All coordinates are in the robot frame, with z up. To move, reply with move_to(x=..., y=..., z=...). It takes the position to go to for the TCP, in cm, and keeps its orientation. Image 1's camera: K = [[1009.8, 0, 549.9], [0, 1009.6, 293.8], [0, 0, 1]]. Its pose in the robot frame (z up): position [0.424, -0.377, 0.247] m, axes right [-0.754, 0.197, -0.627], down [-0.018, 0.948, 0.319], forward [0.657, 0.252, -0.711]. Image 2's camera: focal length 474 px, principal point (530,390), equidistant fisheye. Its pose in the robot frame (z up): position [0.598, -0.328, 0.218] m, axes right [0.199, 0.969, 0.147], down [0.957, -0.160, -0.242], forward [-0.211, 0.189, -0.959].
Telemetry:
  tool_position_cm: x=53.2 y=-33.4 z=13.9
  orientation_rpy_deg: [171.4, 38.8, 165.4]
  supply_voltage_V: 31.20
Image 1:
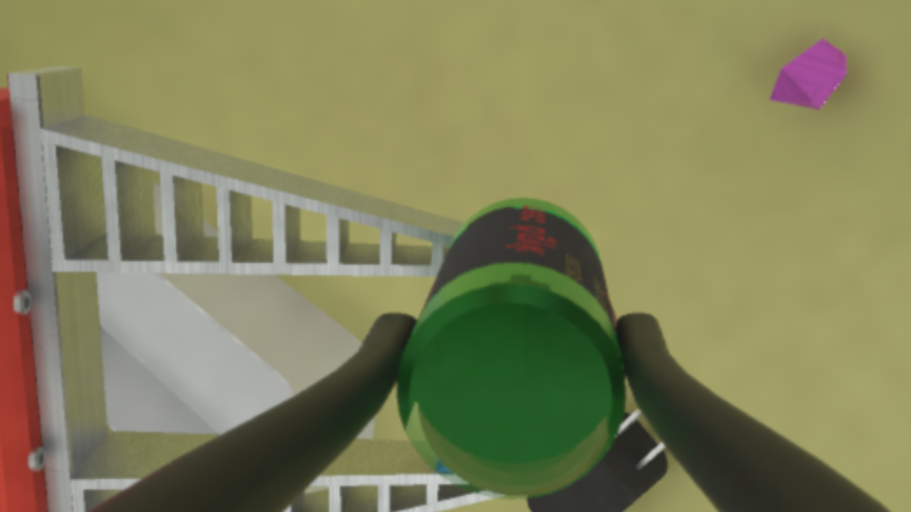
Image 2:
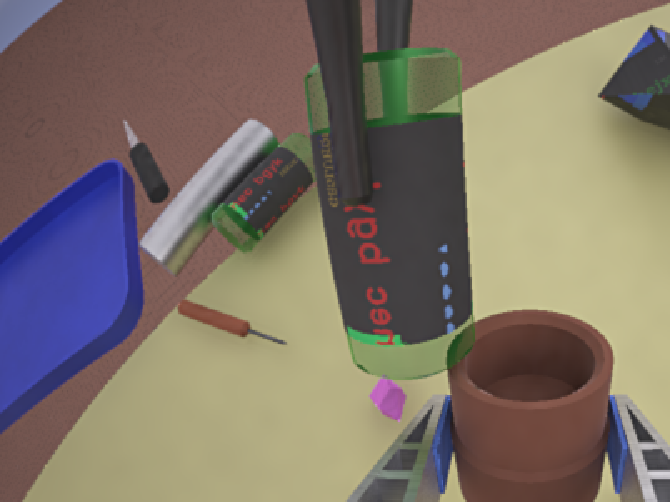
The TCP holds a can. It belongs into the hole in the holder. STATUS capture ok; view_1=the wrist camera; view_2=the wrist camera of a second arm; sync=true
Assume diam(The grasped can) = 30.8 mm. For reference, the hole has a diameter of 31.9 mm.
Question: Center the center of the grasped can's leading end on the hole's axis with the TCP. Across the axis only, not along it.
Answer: move_to(x=53.8, y=-30.7, z=14.4)

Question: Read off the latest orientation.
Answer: [171.4, 38.8, 165.4]

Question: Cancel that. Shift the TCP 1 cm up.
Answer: move_to(x=53.2, y=-33.4, z=14.9)
